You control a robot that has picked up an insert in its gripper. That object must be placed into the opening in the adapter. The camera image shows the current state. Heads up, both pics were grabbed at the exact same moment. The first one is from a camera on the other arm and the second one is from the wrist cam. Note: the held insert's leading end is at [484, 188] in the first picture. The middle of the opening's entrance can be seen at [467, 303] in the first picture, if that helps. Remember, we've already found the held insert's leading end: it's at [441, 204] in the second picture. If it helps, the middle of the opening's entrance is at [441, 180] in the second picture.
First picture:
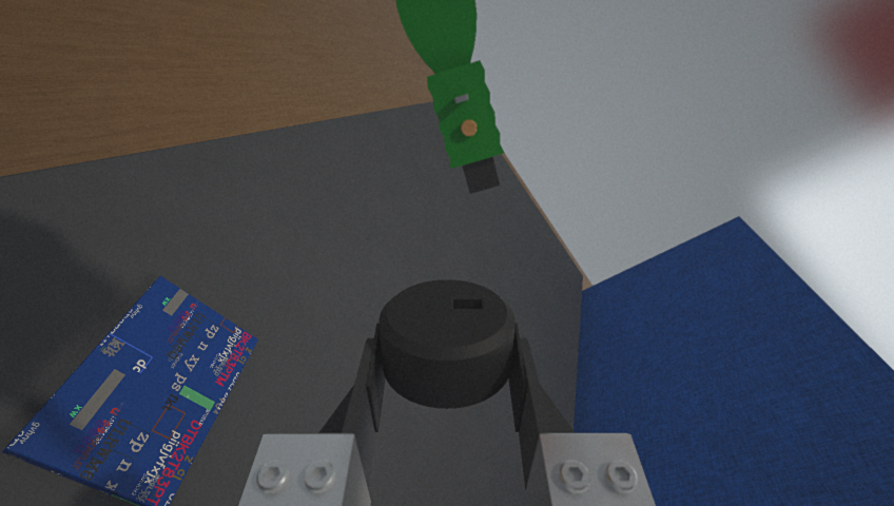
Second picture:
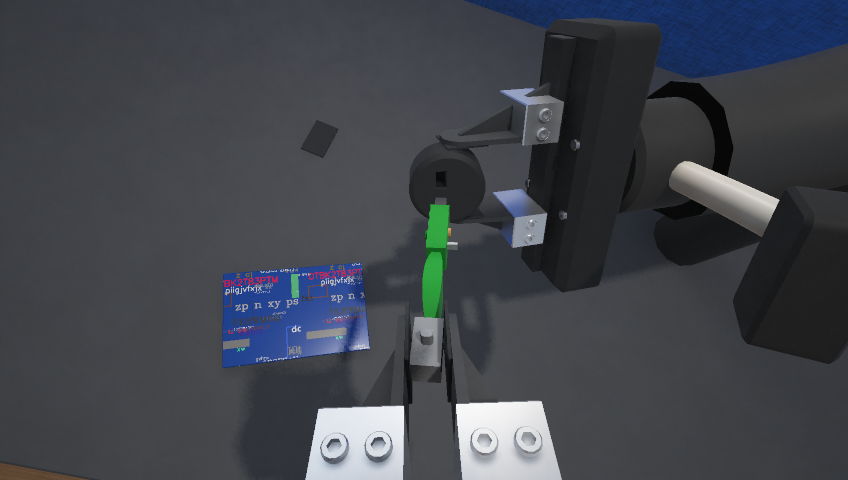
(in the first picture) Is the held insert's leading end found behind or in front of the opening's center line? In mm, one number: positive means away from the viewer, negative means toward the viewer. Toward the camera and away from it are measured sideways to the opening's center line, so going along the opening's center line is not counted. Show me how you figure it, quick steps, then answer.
The first picture: tip at [484, 188], opening at [467, 303]
The second picture: tip at [441, 204], opening at [441, 180]
Let g be the gap along the axis, d the offset away from the first picture's camera, and s the offset to the right in the first picture
s ≈ 3.1 mm
In the first picture it looks 26.1 mm out along the axis: 0.84 g + 0.54 d - 0.01 s = 26.1
In the second picture it looks -1.2 mm across the axis (right is positive): -0.98 d + 0.2 s = -1.2
Solving: g = 29.9 mm, d = 1.9 mm
=> +1.9

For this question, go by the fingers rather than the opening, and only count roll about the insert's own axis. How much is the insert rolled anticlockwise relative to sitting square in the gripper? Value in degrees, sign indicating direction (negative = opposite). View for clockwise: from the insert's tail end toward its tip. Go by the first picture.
+1

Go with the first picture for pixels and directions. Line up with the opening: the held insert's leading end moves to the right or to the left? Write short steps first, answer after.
Tip at [484, 188], opening at [467, 303]
Gap along the axis ≈ 29.9 mm
Pushed straight in, it lands at [479, 299]
Its miss has a component of 12.2 px to the right
Scale that way ≈ 3.92 px/mm
Offset = 12.2 / 3.92 = 3.1 mm
=> left

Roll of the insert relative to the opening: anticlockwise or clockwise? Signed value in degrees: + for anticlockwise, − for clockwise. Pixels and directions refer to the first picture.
+1

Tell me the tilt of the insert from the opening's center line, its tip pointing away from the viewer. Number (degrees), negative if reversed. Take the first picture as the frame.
-6

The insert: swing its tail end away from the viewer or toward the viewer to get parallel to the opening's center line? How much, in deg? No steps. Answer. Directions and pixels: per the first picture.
toward, 6°

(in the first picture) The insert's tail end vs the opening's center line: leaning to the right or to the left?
left

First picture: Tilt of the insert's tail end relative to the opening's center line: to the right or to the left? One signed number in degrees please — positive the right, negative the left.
-17
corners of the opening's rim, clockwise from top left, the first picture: [453, 298], [481, 298], [482, 307], [453, 307]
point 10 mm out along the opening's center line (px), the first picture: [468, 268]
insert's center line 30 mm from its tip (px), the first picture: [447, 48]
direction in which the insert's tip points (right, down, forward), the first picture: [0.28, 0.91, 0.32]
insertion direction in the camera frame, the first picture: [0.00, 0.90, 0.44]
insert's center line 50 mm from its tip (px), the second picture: [430, 324]
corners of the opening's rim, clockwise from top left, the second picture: [435, 172], [446, 171], [446, 187], [436, 188]
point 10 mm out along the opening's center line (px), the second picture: [442, 189]
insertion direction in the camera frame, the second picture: [-0.02, -0.52, 0.85]
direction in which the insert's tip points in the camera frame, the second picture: [0.09, -0.74, 0.67]
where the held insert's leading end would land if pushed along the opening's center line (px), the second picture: [437, 173]

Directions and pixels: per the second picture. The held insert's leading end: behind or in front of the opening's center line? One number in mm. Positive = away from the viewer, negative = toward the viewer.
-3.4
